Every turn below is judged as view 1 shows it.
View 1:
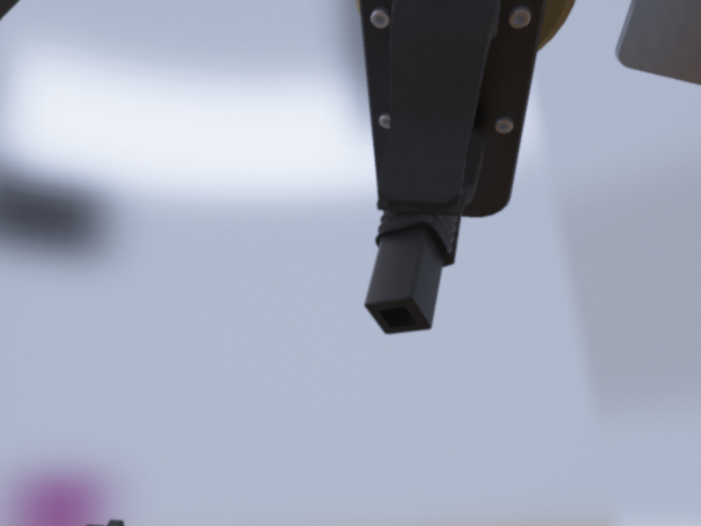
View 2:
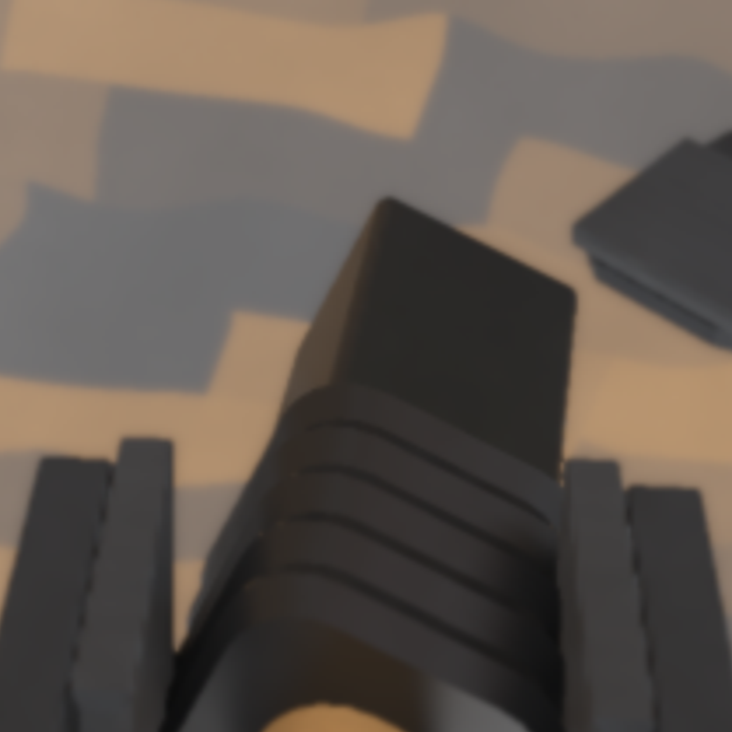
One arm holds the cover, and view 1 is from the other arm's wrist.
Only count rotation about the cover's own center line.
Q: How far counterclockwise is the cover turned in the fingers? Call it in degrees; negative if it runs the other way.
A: 23.6
